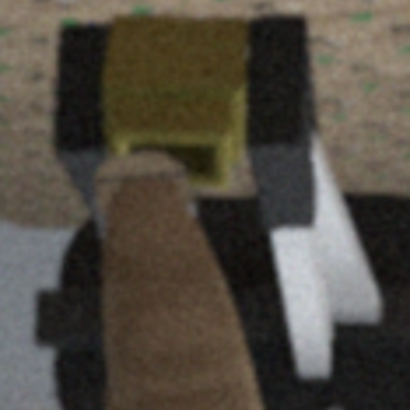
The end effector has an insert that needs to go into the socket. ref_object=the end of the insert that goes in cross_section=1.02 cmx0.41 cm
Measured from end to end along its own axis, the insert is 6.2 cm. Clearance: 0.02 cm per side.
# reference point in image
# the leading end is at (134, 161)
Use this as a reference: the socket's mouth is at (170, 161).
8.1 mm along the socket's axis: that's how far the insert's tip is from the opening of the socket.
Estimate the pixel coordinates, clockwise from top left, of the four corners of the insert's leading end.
(109, 156), (160, 151), (159, 166), (109, 171)
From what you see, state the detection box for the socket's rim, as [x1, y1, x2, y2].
[125, 144, 215, 178]
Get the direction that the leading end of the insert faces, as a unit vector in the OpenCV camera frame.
[-0.17, -0.86, 0.48]
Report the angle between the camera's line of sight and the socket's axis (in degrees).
35.1
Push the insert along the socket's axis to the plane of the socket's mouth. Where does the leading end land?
(139, 119)
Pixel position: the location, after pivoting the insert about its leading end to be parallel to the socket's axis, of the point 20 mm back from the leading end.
(120, 277)
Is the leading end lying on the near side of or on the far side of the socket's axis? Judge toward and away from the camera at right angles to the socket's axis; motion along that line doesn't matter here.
near side
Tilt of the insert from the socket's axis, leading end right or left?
left
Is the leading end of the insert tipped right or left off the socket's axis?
left
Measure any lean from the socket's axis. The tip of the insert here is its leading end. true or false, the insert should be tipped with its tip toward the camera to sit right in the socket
false
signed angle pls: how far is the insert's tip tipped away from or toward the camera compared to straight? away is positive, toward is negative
-8.9°
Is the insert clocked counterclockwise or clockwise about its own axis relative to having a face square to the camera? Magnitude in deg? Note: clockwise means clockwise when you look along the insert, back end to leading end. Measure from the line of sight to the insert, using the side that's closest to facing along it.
9.3 degrees clockwise
